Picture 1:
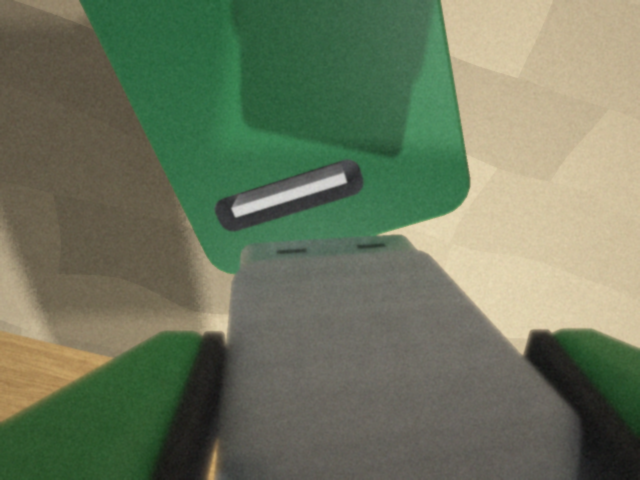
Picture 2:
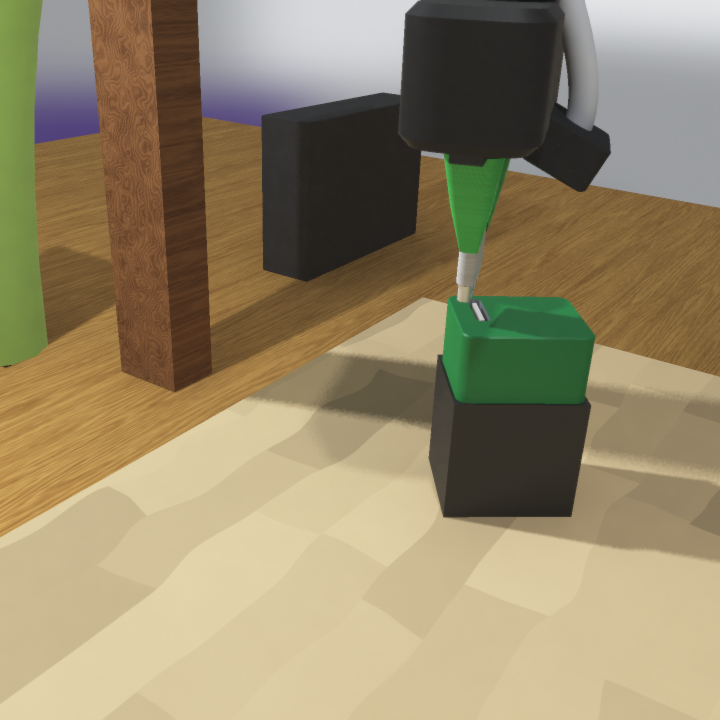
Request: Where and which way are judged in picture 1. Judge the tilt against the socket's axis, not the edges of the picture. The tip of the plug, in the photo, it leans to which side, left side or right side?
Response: left
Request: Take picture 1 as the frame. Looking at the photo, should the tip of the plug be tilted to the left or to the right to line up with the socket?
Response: To the right.
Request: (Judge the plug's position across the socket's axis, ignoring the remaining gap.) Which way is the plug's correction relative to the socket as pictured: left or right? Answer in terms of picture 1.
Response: Left
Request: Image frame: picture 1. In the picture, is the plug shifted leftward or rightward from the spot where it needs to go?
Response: It's shifted rightward.
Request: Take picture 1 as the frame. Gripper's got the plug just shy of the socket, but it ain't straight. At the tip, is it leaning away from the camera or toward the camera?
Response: Away
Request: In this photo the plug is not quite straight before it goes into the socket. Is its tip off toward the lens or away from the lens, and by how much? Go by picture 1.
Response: Away from the lens, 2°
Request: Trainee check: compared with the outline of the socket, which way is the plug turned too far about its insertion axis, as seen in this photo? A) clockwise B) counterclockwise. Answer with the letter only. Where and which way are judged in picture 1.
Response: A
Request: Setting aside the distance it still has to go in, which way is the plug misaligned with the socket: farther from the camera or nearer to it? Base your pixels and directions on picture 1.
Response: Farther
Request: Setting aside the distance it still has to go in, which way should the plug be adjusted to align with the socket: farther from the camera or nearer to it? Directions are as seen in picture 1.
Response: Nearer
